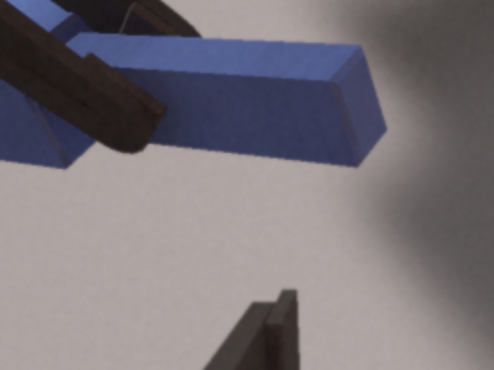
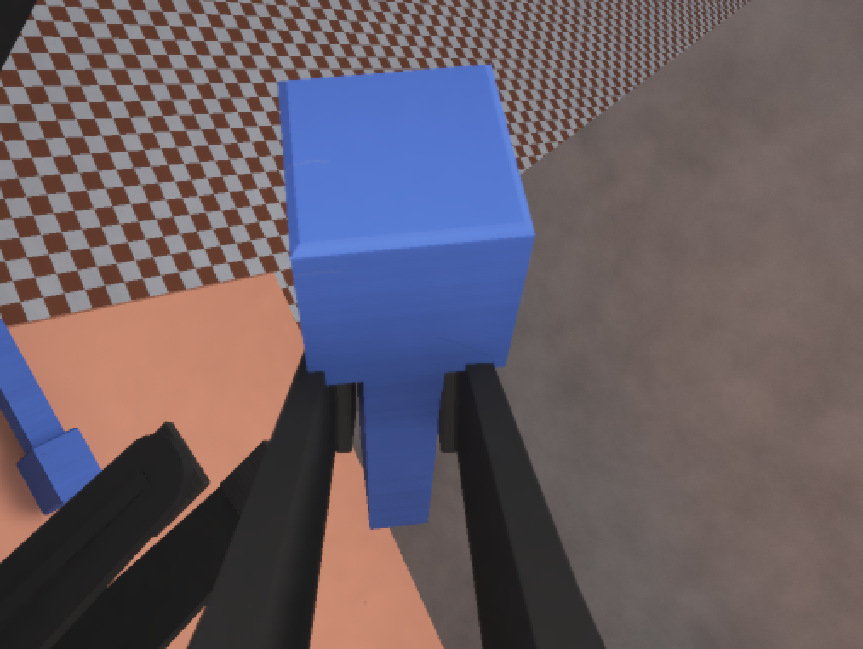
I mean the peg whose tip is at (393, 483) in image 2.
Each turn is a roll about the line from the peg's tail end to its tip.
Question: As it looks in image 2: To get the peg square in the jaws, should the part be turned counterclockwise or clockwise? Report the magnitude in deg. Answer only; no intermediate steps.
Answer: clockwise, 7°
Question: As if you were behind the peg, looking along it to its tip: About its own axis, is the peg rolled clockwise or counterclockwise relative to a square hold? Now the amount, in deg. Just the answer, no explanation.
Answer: counterclockwise, 7°
